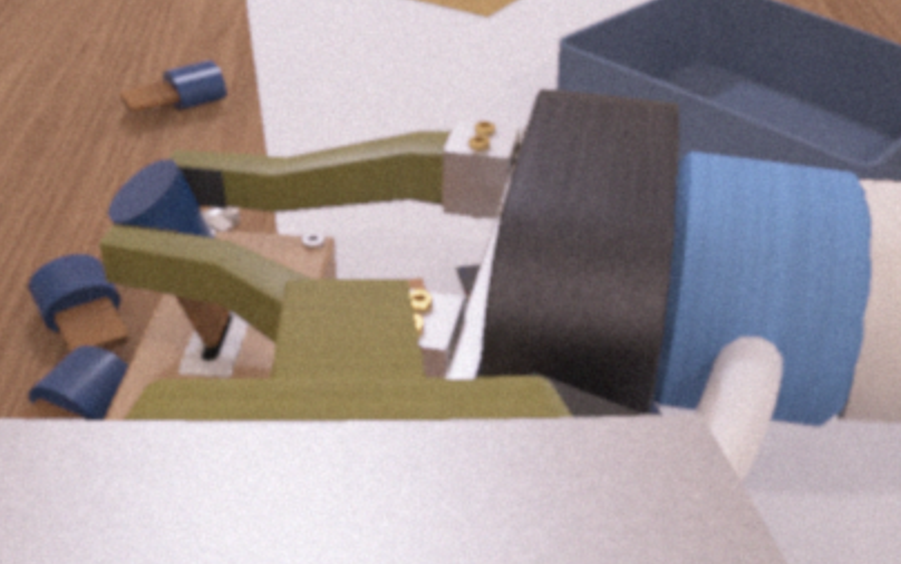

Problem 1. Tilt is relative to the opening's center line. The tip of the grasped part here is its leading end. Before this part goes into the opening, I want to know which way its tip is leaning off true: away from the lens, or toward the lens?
Toward the lens
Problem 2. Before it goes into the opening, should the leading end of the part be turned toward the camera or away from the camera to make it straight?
away
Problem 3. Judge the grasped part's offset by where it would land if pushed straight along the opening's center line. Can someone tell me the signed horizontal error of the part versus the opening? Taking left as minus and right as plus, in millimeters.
+1.0 mm
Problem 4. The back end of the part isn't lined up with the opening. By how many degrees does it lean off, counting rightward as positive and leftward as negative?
-18.8°
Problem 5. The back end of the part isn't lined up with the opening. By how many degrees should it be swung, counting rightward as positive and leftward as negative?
+18.8°
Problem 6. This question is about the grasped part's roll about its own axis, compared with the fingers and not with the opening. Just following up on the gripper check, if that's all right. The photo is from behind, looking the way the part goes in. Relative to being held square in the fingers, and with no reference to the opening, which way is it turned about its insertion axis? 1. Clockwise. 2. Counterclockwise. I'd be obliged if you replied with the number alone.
2
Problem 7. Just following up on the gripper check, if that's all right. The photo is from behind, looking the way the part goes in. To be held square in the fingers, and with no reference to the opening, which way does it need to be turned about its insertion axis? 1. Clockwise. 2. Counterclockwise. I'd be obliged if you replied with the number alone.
1
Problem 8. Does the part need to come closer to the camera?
Yes.
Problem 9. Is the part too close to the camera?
No.
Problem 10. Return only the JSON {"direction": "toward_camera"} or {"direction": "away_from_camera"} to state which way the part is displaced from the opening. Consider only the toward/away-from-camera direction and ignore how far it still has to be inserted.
{"direction": "away_from_camera"}
